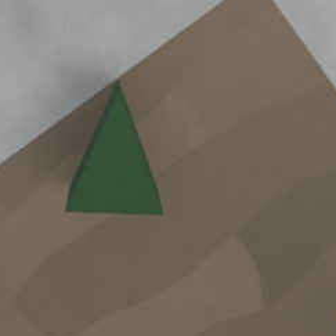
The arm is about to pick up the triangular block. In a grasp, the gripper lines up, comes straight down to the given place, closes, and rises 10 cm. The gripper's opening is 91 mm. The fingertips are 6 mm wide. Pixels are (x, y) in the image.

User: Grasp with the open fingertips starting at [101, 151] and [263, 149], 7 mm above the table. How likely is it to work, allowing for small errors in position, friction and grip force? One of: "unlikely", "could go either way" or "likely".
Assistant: unlikely
